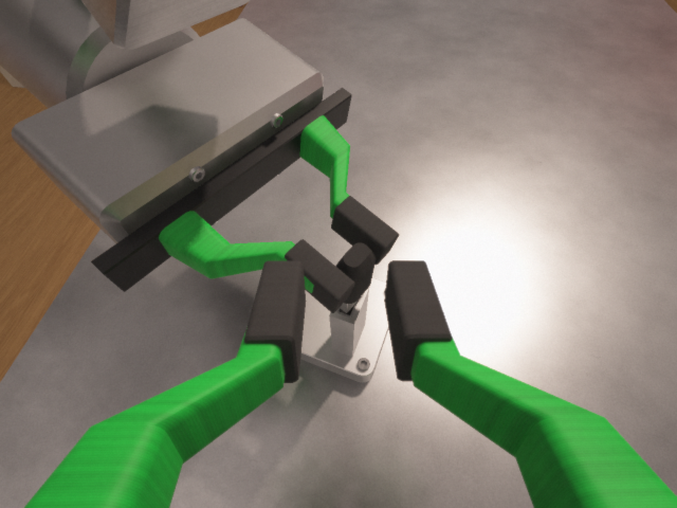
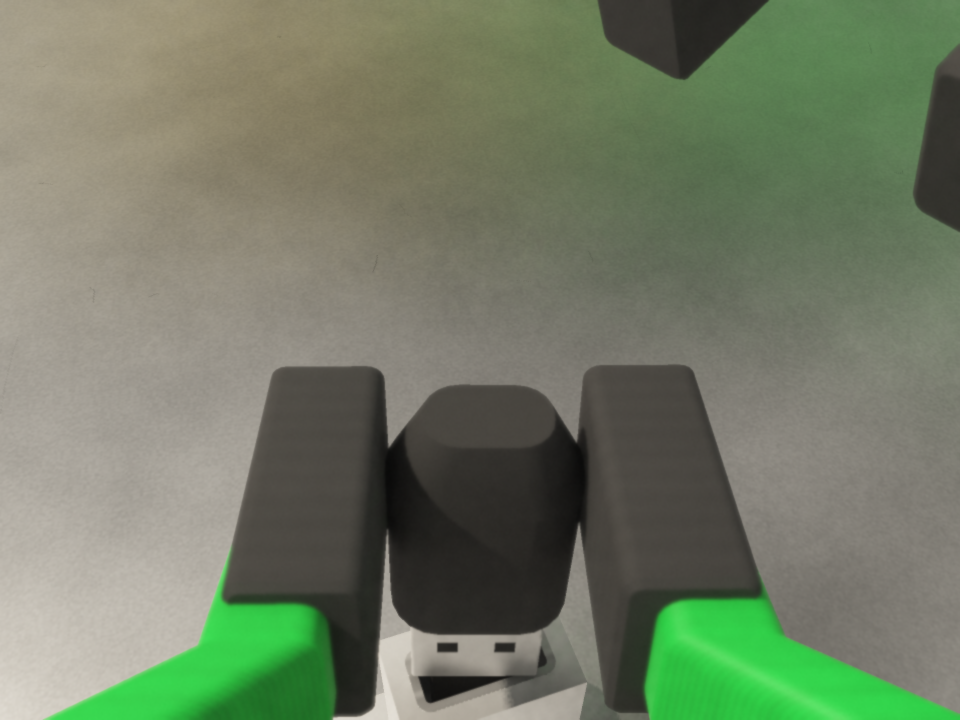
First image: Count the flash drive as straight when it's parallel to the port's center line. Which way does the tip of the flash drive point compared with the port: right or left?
Left

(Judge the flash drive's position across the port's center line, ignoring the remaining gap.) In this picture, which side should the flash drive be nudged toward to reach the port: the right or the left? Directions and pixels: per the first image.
It should be nudged toward the left.

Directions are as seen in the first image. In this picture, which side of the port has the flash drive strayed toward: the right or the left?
It has strayed toward the right.

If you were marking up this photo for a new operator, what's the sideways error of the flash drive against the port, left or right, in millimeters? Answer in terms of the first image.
Right, 0.7 mm

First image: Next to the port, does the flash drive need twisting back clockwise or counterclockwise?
counterclockwise

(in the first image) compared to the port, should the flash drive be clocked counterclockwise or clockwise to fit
counterclockwise

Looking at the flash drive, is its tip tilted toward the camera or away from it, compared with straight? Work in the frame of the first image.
away

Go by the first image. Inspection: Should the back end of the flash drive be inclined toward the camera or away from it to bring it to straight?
The back end should be inclined 4° away from the camera.
